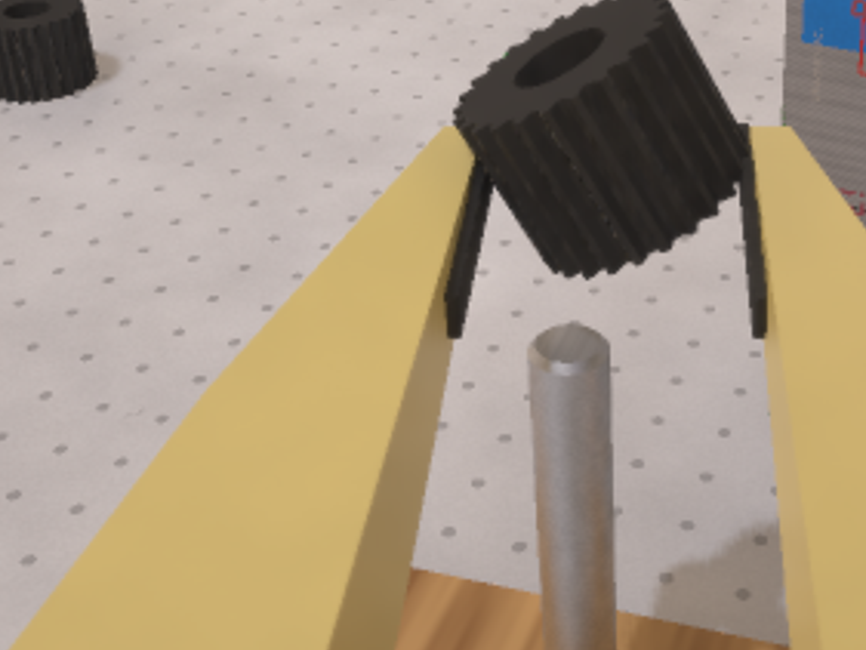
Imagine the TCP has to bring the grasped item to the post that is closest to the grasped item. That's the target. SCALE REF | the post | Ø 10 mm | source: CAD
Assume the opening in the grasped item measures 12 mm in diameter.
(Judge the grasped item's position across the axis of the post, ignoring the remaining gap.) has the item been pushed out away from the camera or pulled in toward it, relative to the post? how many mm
pushed out away from the camera, 8 mm

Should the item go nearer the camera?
Yes

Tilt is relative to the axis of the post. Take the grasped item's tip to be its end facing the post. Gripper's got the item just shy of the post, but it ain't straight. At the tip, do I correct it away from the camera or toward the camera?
Away

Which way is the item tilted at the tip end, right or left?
Right

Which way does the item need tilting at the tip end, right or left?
Left

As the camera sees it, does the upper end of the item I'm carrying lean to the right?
No

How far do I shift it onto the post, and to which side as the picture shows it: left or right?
10 mm to the left

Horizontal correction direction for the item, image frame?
left

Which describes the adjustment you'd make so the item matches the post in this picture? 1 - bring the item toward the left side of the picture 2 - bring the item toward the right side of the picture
1
